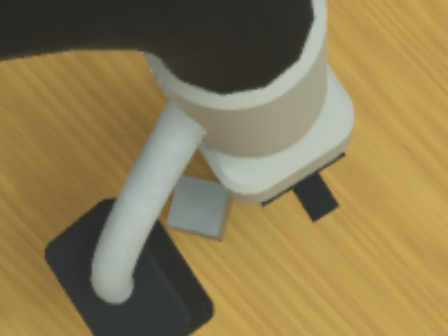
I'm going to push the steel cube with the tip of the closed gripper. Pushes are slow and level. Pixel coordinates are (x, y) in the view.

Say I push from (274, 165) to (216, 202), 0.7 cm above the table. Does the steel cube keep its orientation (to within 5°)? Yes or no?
Yes
